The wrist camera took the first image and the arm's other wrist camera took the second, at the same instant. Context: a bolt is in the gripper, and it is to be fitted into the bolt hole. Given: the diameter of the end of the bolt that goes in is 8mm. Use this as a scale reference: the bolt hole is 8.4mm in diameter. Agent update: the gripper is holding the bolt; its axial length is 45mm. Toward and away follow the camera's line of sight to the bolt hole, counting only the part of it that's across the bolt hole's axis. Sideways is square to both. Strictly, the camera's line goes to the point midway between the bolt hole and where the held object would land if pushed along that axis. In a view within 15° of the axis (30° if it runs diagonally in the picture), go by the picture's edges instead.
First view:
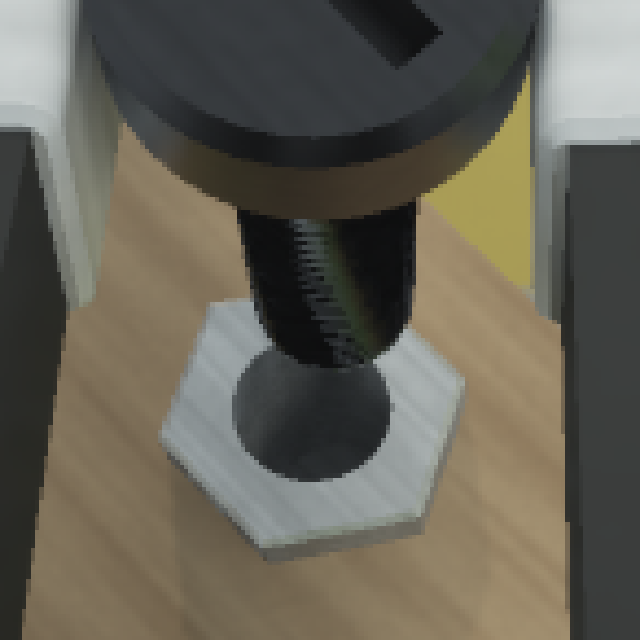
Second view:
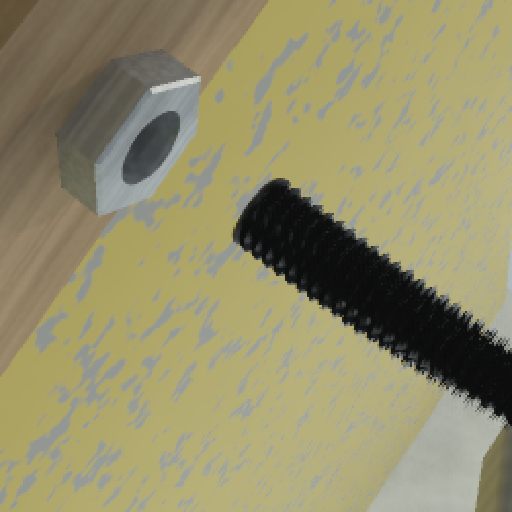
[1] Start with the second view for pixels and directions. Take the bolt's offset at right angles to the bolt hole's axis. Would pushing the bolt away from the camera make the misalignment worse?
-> Yes
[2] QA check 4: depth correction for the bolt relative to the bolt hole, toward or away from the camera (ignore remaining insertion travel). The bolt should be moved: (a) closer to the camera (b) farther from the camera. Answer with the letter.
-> a
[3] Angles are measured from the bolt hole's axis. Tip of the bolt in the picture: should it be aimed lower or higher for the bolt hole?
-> lower
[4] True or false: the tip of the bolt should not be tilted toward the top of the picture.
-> True
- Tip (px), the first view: [333, 299]
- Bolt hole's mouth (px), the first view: [311, 408]
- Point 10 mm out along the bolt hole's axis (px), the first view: [297, 361]
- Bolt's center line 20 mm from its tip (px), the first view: [325, 179]
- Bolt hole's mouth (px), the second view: [151, 148]
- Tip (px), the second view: [258, 209]
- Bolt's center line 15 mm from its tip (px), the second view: [388, 305]
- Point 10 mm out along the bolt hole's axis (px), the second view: [235, 208]
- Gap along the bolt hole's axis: 11 mm
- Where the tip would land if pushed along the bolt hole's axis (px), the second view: [170, 147]
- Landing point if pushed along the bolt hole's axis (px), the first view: [345, 353]
